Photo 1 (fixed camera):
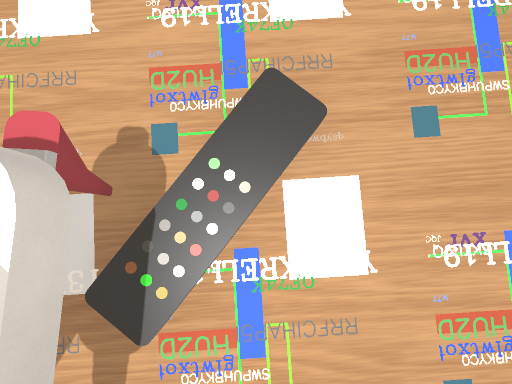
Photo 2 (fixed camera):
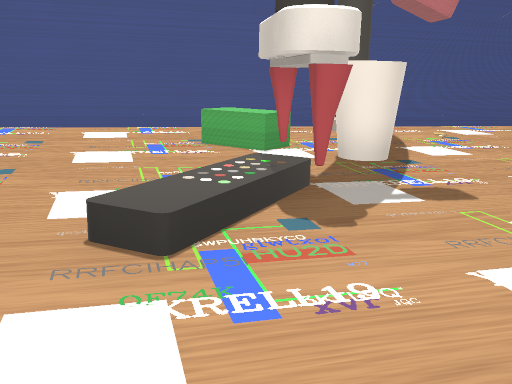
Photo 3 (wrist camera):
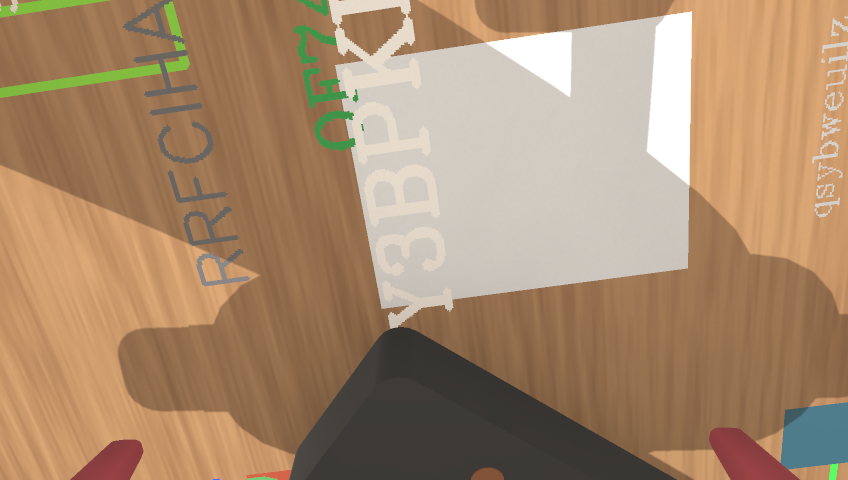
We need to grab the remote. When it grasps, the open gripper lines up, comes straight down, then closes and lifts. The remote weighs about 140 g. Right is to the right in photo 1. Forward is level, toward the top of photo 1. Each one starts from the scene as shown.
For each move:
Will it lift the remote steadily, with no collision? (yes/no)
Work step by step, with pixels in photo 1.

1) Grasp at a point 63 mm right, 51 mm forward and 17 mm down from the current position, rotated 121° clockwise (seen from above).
Open fingertips: (145, 156) and (282, 250)
Their height above the table: 8 mm
Way in: clear.
The fingers overlap it by 12 mm from their tips.
Width at the pads: 48 mm
Once gripped, the pads press on it head-on.
Weight: about 140 g
Center of mass: (211, 201), 1 mm horizontally from the middle of where it's gripped
The pads can hold that.
Answer: yes

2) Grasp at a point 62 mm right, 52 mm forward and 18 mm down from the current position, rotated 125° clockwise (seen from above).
Open fingertips: (148, 151) and (278, 254)
Their height above the table: 7 mm
Way in: clear.
The fingers overlap it by 12 mm from their tips.
Width at the pads: 48 mm
Once gripped, the pads press on it head-on.
Weight: about 140 g
Center of mass: (211, 201), 1 mm horizontally from the middle of where it's gripped
The pads can hold that.
Answer: yes

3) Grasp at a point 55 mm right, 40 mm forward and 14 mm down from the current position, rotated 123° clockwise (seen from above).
Open fingertips: (132, 169) and (268, 271)
Their height above the table: 12 mm
Way in: clear.
The fingers overlap it by 8 mm from their tips.
Width at the pads: 48 mm
Once gripped, the pads press on it head-on.
Weight: about 140 g
Center of mass: (211, 201), 13 mm horizontally from the middle of where it's gripped
The pads can hold that.
Answer: yes

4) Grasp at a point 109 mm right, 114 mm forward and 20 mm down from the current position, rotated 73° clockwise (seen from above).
Open fingertips: (205, 128) and (360, 92)
Their height above the table: 5 mm
Way in: clear.
The fingers overlap it by 14 mm from their tips.
They meet a corner or a slope.
That's too steep for friction to hold.
Answer: no

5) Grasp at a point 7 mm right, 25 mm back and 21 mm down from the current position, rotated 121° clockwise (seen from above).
Open fingertips: (58, 273) and (194, 373)
Their height above the table: 5 mm
Way in: clear.
The fingers overlap it by 15 mm from their tips.
They only catch its edge, so the first finger pushes it aside.
Answer: no
